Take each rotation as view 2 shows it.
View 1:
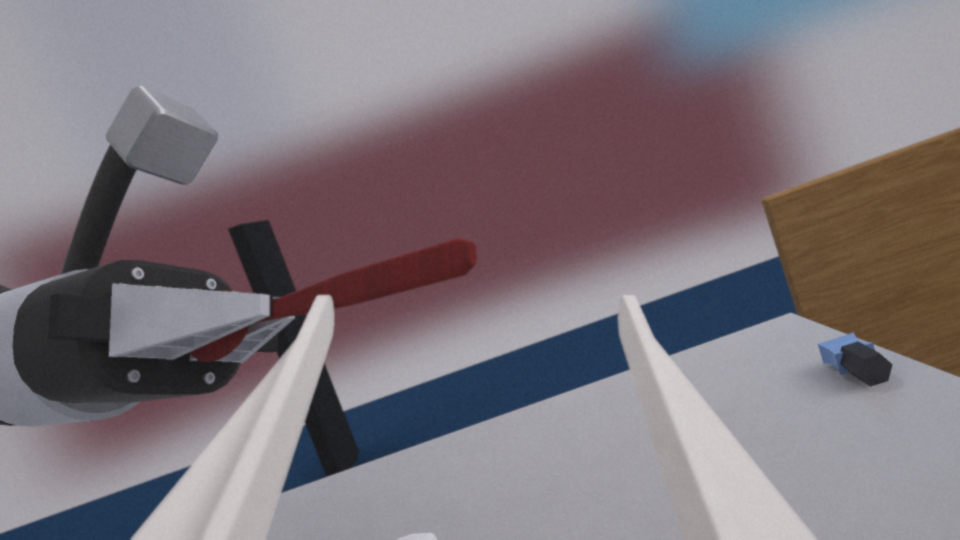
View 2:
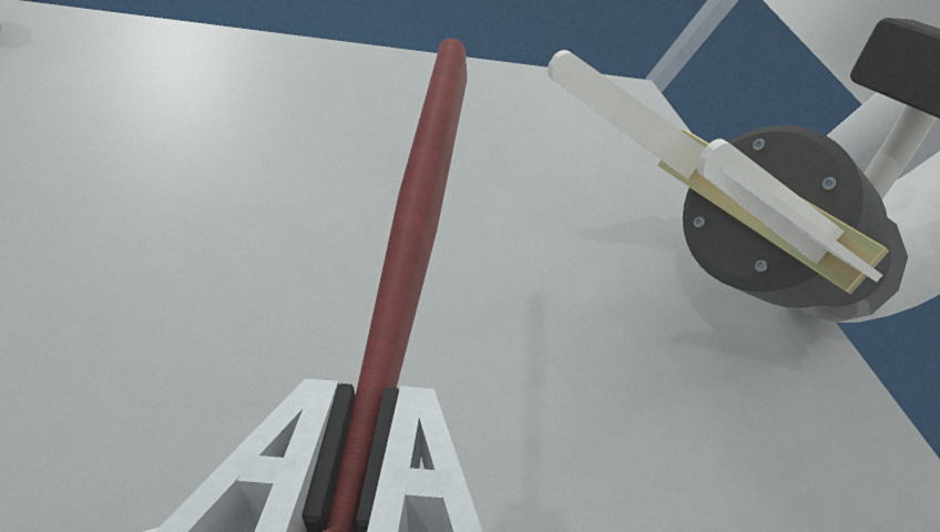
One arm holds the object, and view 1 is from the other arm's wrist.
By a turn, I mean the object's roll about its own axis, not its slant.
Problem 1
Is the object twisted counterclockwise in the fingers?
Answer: Yes
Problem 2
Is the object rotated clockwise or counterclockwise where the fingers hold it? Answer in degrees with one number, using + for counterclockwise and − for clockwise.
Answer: 5
